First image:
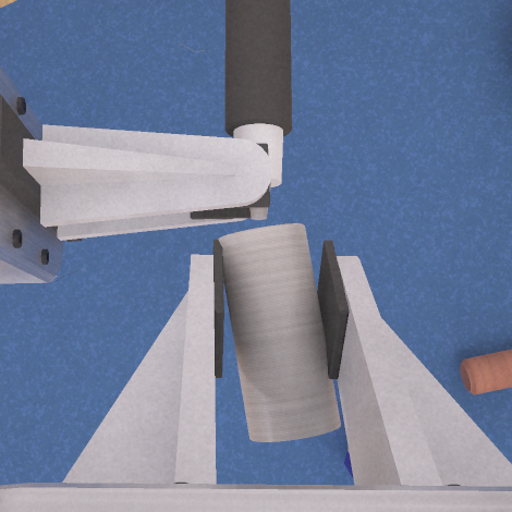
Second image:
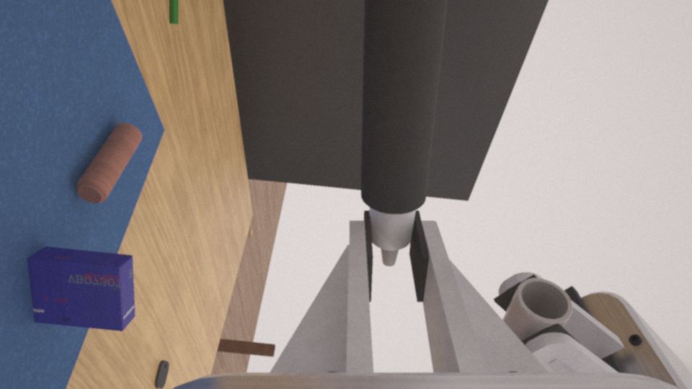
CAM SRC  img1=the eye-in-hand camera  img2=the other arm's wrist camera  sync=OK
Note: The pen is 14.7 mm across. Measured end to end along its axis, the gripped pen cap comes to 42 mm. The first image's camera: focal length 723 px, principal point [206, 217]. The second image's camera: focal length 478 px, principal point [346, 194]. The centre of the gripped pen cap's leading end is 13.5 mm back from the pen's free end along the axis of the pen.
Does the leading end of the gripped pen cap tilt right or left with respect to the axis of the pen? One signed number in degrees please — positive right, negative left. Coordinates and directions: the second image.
6

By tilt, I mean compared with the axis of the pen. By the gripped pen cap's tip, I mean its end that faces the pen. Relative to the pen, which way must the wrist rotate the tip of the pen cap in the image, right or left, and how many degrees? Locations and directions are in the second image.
Left, 6 degrees

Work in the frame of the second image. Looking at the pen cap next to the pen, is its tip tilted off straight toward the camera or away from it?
Its tip is tilted off toward the camera.

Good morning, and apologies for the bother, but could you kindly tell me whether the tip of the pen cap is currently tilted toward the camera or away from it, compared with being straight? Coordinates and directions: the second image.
Toward
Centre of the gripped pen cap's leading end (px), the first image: [260, 232]
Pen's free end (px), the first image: [258, 218]
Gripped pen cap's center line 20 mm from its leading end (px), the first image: [276, 326]
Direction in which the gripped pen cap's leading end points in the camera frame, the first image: [-0.16, -0.98, 0.14]
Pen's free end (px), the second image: [388, 262]
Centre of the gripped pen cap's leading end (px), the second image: [544, 299]
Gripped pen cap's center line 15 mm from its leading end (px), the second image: [531, 323]
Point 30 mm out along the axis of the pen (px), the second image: [385, 324]
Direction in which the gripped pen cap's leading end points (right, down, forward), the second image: [0.05, -0.74, -0.67]
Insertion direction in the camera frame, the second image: [0.00, -0.84, -0.54]
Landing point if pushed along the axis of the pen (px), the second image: [553, 269]
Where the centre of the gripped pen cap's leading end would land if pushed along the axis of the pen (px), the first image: [260, 170]

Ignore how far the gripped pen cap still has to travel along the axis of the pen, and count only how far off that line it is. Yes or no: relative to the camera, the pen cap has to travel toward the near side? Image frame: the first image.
No

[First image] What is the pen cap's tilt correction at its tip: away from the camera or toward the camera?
The tip needs 4° away from the camera.

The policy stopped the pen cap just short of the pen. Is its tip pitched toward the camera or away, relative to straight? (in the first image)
Its tip is pitched toward the camera.

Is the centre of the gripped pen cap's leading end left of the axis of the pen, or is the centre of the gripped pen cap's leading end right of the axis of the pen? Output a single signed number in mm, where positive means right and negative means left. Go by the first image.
0.4
